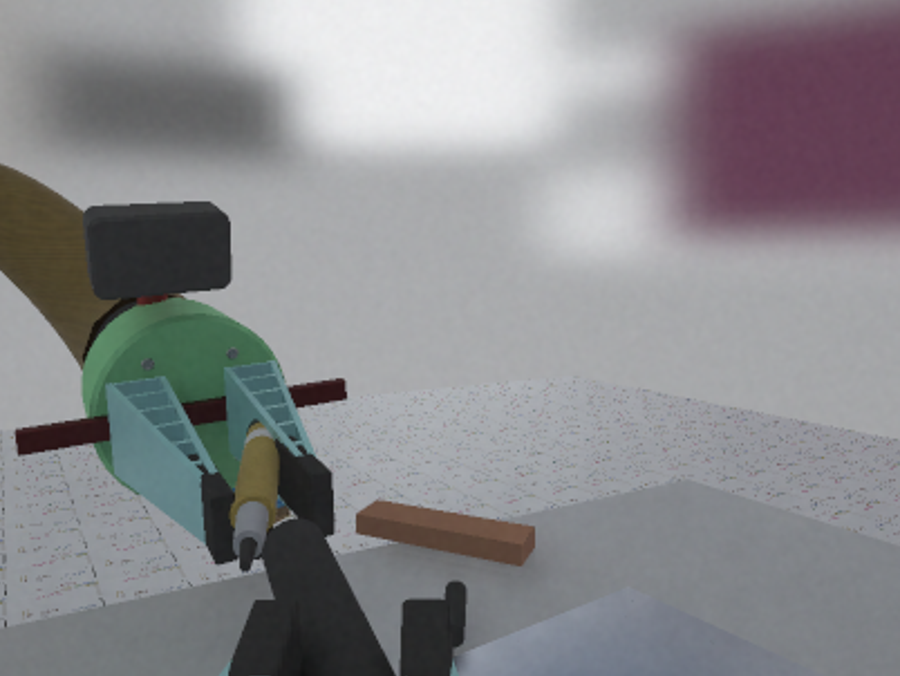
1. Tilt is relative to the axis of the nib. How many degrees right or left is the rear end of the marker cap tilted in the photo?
11° right.
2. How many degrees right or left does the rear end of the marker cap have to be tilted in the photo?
11° left.
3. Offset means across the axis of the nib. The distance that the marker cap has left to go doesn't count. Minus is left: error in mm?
9.6 mm
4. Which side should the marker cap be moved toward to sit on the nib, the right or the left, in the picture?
left
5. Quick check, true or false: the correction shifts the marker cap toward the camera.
False
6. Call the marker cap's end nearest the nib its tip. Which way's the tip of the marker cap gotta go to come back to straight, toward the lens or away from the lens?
Toward
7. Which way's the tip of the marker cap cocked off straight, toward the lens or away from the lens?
Away
